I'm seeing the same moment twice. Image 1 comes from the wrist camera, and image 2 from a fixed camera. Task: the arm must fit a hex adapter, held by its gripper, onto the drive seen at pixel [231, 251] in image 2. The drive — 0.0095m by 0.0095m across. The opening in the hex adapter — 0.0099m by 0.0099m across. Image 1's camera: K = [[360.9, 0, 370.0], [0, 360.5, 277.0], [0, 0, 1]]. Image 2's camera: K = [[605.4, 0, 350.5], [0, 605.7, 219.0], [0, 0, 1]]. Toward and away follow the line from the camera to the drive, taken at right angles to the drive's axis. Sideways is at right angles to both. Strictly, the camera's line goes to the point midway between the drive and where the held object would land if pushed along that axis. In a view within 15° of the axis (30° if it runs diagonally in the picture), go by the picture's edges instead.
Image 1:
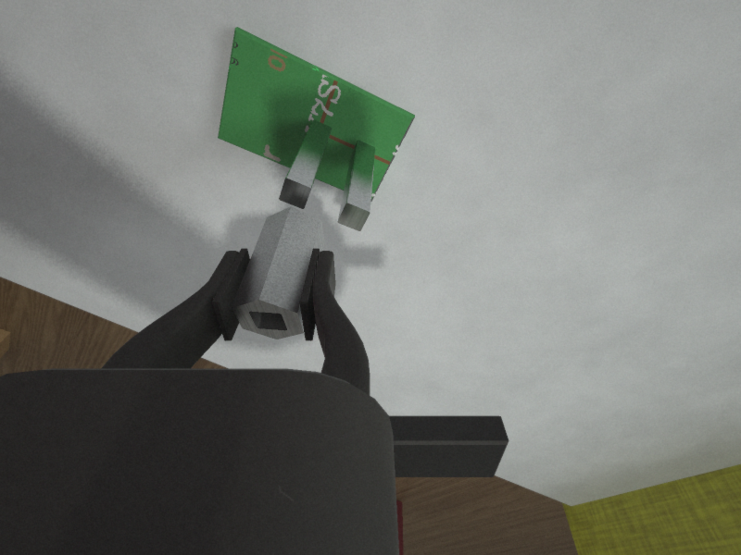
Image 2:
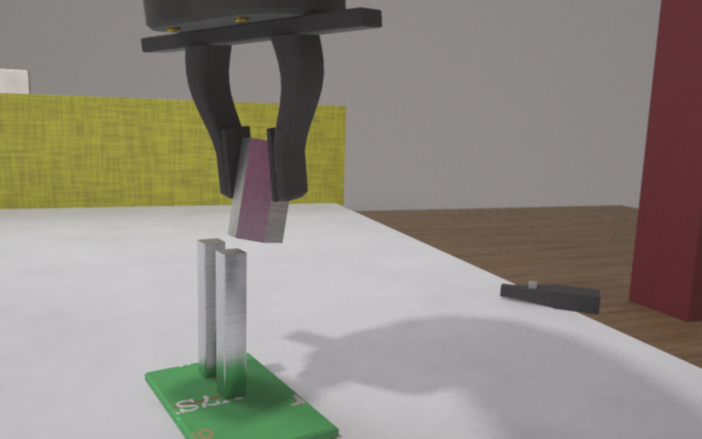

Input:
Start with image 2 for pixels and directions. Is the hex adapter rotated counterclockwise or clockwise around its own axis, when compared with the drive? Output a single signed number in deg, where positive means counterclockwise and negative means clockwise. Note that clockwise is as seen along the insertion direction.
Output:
24

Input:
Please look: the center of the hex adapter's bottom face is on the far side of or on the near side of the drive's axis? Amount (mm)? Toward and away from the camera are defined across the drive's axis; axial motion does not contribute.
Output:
Far side, 9.2 mm

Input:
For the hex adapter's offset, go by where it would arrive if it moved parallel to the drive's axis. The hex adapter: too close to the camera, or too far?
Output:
Too far

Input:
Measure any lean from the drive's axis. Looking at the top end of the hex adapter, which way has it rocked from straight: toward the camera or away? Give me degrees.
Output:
Away from the camera, 5°

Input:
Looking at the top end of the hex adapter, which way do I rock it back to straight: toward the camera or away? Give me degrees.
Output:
Toward the camera, 5°
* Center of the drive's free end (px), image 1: (294, 194)
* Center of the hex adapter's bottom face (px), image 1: (296, 229)
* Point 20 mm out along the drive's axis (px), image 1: (282, 225)
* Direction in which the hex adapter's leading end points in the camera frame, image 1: [0.09, -0.78, 0.62]
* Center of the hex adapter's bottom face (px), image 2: (254, 238)
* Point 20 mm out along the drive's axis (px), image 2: (231, 200)
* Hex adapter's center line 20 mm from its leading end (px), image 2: (262, 190)
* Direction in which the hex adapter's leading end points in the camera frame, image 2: [-0.16, 0.99, 0.05]
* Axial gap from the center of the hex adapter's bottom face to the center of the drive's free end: 3.0 mm
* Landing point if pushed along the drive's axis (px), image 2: (254, 246)
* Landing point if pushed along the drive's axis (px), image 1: (298, 225)
